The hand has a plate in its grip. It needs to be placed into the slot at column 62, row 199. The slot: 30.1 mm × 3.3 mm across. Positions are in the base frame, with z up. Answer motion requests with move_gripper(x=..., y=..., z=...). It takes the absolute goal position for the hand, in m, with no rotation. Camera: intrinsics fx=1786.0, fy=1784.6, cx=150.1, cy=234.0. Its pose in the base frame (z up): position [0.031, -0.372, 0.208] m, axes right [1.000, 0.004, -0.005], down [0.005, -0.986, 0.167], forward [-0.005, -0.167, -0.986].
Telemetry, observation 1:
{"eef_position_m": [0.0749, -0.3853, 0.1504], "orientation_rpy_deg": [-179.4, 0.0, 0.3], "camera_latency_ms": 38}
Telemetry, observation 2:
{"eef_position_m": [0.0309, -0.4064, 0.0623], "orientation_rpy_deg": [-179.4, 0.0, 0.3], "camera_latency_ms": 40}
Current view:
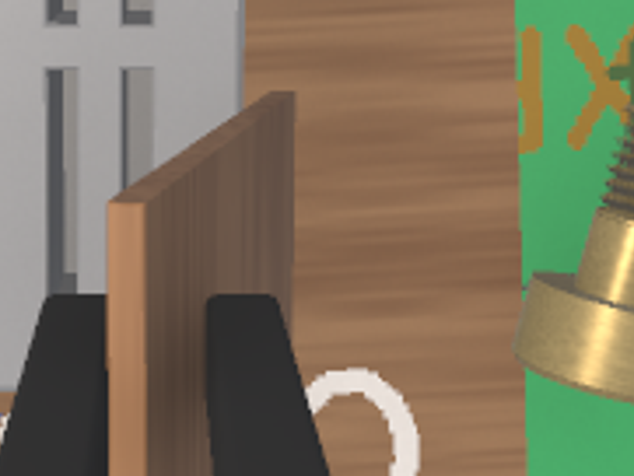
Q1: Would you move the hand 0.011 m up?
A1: move_gripper(x=0.0309, y=-0.4064, z=0.0733)

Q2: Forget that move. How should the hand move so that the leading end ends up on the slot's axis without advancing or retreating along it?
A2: move_gripper(x=0.0055, y=-0.4045, z=0.0623)

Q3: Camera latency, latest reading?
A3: 40 ms
